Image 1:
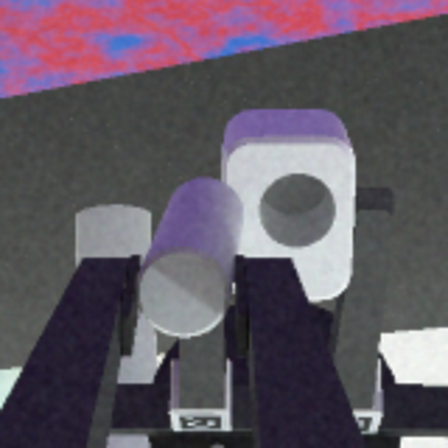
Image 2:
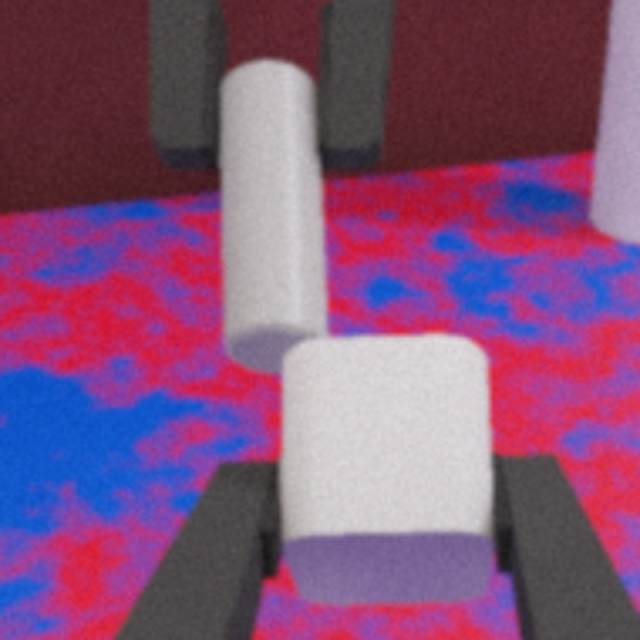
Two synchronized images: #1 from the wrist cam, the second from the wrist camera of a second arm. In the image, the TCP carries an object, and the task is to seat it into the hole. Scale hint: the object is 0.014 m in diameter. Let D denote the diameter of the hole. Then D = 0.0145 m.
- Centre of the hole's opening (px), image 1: (297, 211)
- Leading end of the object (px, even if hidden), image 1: (205, 214)
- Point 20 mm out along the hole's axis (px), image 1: (301, 245)
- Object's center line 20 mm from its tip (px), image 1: (196, 247)
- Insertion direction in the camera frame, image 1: [0.04, -0.43, 0.90]
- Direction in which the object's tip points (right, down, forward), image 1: [0.07, -0.41, 0.91]
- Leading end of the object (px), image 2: (276, 352)
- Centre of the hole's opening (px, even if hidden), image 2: (401, 396)
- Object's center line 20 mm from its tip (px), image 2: (272, 224)
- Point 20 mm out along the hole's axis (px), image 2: (398, 261)
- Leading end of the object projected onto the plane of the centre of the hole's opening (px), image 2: (276, 404)
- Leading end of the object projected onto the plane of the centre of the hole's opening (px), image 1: (207, 202)
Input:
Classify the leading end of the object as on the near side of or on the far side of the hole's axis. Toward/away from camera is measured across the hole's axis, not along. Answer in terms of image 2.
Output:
Far side
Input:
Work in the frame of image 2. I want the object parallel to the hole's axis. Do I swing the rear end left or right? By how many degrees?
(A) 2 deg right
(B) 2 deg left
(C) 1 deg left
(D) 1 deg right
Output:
A
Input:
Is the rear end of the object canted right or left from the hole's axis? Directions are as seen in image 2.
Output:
Left
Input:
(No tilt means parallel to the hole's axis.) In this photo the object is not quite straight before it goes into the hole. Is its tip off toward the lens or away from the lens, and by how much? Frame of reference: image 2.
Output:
Toward the lens, 2°
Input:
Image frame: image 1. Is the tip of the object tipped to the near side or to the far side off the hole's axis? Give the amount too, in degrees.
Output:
1 deg to the far side
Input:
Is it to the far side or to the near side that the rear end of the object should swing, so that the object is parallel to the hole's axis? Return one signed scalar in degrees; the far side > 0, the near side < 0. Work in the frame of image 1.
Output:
1
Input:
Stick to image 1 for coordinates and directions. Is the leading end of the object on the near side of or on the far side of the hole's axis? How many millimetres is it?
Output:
1.6 mm to the near side
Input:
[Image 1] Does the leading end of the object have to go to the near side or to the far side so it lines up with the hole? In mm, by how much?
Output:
1.6 mm to the far side
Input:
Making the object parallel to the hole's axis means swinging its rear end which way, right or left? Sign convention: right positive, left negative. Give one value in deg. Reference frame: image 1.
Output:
2
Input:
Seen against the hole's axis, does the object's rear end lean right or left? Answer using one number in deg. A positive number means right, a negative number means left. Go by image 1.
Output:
-2
